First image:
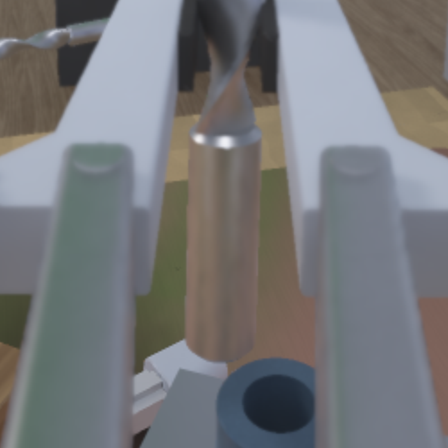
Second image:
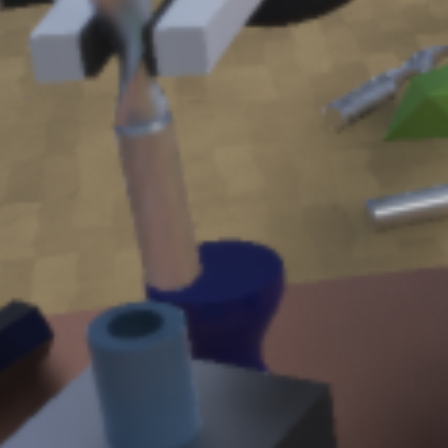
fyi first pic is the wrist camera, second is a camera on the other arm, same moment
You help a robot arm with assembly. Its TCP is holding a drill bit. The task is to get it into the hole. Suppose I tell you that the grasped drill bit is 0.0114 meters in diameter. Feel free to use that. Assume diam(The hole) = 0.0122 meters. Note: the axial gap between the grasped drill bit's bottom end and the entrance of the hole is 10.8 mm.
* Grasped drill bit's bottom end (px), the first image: [220, 344]
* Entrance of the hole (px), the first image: [279, 402]
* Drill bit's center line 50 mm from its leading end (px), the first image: [227, 46]
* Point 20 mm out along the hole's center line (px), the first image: [282, 297]
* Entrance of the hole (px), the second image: [135, 324]
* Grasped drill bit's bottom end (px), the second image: [173, 277]
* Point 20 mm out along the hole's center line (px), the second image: [121, 237]
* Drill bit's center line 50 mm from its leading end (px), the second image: [130, 55]
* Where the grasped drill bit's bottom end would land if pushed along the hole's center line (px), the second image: [180, 324]
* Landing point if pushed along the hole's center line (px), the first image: [219, 400]
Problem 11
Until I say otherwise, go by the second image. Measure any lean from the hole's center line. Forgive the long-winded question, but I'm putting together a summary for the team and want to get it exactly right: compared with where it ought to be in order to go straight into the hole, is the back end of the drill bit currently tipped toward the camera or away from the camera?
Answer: Toward
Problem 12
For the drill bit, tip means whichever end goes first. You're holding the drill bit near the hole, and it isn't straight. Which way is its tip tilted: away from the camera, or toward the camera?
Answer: away
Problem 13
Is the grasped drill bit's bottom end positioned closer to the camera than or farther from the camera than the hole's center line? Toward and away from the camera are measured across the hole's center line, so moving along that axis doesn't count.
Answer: Closer
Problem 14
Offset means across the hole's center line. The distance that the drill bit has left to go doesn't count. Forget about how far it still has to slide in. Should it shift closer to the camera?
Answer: No
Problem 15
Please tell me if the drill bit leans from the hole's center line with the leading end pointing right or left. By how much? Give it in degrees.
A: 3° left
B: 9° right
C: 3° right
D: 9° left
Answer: C
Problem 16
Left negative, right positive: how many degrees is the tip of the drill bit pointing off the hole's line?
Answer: 3°
